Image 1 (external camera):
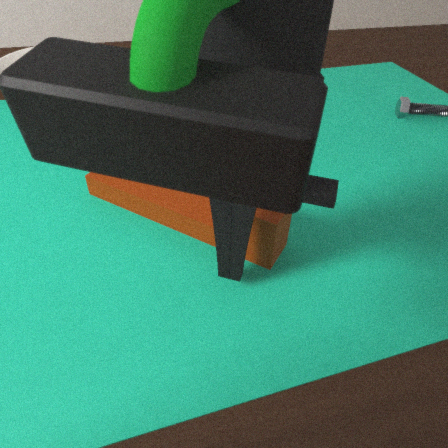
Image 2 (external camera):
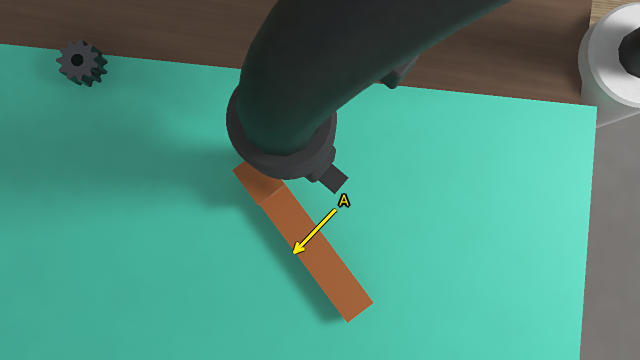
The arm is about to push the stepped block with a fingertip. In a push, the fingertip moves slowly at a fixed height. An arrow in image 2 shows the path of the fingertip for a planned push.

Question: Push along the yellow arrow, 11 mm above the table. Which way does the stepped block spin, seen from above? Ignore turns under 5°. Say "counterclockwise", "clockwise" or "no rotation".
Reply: clockwise
